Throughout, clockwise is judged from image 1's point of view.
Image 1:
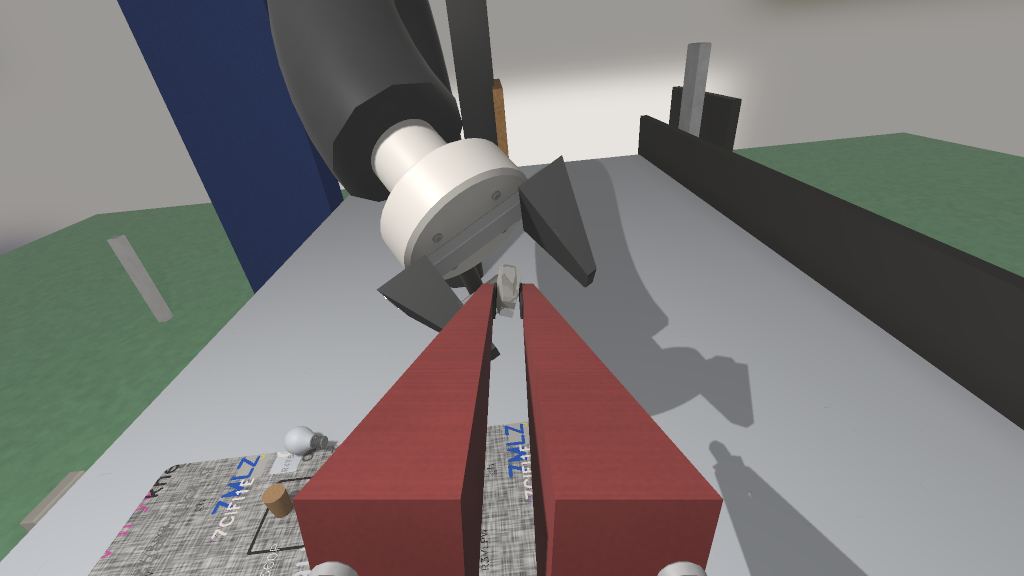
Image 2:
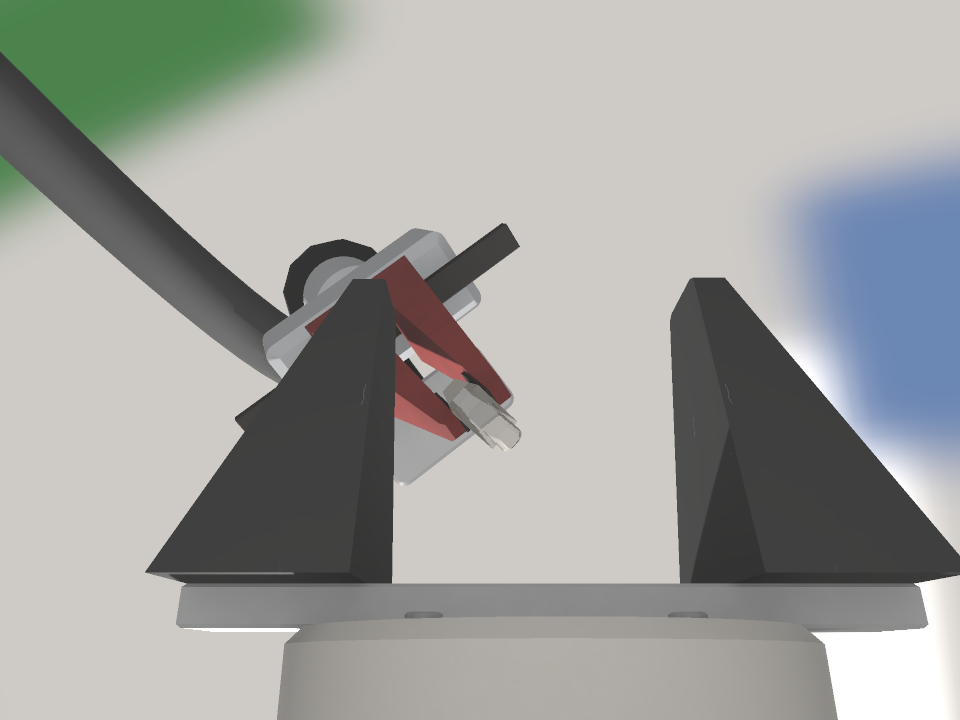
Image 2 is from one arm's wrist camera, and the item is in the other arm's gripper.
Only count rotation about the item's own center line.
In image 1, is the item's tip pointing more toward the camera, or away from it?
Away

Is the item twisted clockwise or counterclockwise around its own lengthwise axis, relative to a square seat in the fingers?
Clockwise

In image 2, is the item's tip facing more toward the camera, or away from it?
Toward

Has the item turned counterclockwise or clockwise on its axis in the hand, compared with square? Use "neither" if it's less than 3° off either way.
Clockwise
